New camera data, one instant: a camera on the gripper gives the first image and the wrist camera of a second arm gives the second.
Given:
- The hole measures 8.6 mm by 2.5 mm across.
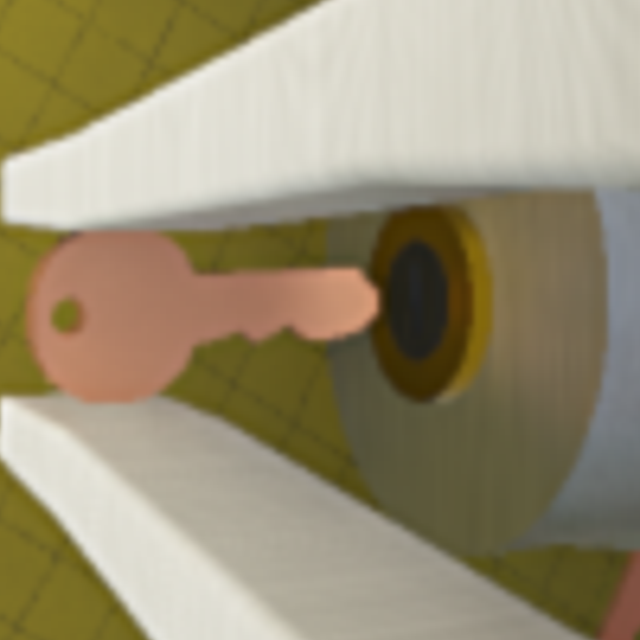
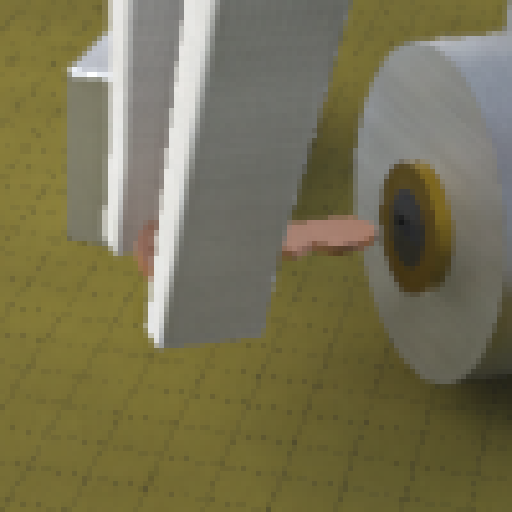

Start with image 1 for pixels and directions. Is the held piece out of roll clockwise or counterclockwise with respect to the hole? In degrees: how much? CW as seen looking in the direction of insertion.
Can't tell exactly from this view: somewhere between 35° clockwise and 4° clockwise. I'd look again from closer, or from another side.
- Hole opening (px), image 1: (416, 300)
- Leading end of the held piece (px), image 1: (372, 303)
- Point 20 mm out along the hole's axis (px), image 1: (274, 307)
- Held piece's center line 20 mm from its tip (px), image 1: (223, 309)
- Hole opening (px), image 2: (407, 228)
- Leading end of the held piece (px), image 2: (373, 232)
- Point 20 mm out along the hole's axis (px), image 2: (302, 241)
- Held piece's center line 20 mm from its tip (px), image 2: (267, 245)
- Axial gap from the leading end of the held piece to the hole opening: 7 mm
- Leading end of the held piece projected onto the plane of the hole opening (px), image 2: (407, 228)
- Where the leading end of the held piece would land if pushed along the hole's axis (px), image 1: (417, 300)
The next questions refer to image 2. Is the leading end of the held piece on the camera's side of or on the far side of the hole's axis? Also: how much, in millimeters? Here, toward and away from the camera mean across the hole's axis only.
0 mm
